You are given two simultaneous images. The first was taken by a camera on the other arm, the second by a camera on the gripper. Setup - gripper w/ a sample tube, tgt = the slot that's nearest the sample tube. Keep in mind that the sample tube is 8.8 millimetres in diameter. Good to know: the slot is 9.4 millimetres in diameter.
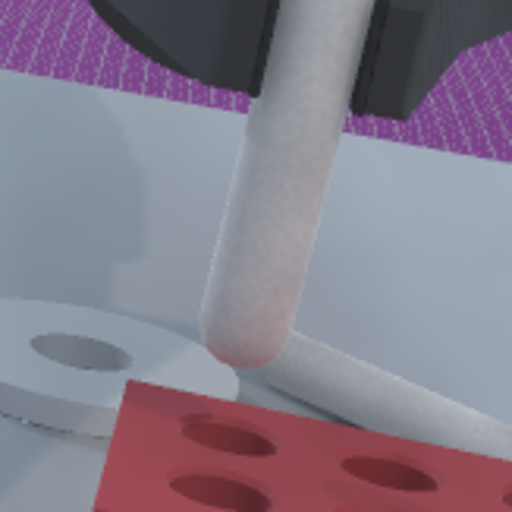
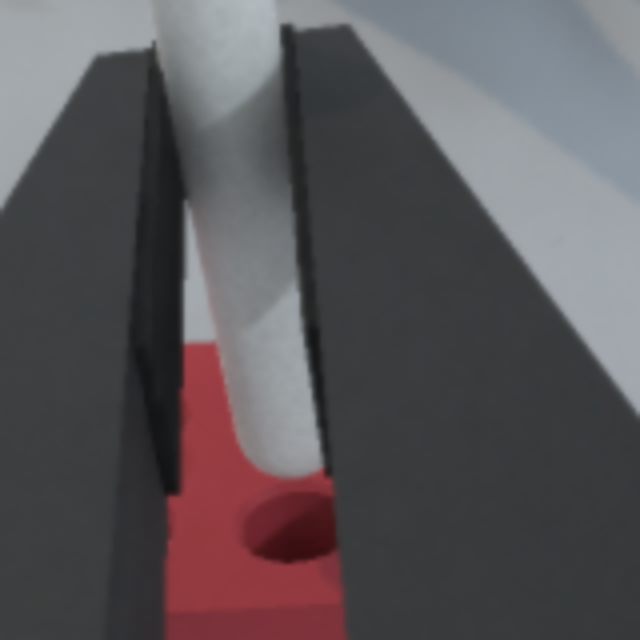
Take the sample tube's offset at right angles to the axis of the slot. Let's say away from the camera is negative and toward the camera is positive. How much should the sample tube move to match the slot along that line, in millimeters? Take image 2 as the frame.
-0.9 mm

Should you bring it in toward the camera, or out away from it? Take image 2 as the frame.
Out away from it

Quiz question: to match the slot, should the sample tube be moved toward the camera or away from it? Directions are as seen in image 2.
Away from it

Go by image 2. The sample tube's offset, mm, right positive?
0.9 mm
